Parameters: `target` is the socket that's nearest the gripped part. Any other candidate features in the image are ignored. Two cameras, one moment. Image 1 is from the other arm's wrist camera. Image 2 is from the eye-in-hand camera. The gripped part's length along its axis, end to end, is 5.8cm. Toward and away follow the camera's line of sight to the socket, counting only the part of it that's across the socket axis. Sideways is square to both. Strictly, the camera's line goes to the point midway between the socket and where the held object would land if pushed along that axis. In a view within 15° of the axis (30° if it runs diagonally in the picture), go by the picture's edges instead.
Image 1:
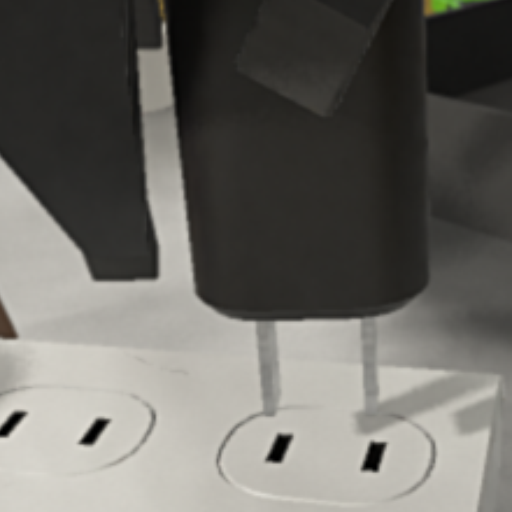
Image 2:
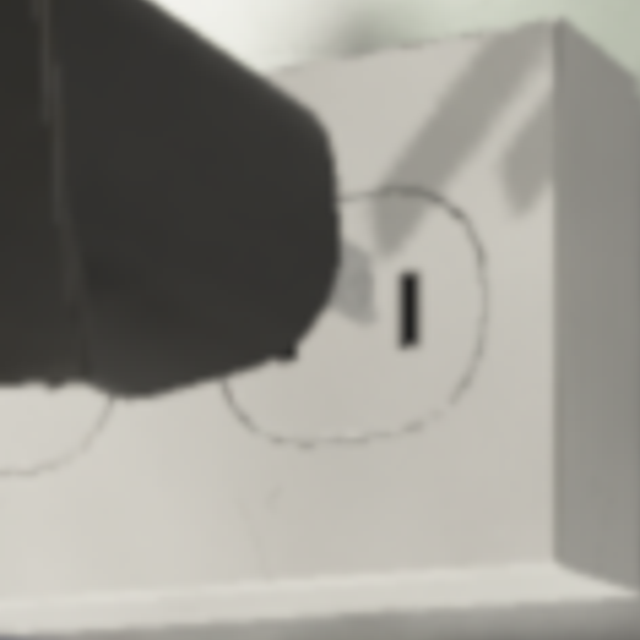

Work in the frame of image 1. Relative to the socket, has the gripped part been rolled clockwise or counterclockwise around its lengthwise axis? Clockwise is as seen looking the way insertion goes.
Counterclockwise

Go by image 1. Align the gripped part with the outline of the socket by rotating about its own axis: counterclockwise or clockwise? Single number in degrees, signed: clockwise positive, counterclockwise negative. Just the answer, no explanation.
7

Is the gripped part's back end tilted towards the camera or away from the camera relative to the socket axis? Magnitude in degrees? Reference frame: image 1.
5° away

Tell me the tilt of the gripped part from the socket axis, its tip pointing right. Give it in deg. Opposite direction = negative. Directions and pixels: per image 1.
1

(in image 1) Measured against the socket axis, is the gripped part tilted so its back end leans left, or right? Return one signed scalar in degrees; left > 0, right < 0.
1

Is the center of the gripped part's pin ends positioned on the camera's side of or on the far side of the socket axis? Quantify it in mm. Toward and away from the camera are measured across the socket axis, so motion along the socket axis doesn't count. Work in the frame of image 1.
1.0 mm to the camera's side

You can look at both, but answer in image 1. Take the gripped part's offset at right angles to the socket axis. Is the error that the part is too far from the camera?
No
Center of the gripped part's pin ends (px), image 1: (322,406)
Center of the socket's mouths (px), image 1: (326,452)
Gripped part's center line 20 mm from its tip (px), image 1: (312,256)
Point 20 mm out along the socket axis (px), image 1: (321,315)
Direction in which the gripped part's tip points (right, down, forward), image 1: [0.07, 0.90, 0.42]
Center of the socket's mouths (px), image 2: (348,317)
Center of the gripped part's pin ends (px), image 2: (307,309)
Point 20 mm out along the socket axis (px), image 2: (236,265)
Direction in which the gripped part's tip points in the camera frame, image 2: [0.50, 0.16, 0.85]
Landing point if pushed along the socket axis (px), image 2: (347,328)
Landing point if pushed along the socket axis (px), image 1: (324,456)

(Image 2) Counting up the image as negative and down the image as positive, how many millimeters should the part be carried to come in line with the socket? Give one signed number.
-0.9 mm

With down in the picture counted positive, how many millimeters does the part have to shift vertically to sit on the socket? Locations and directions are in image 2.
-0.9 mm
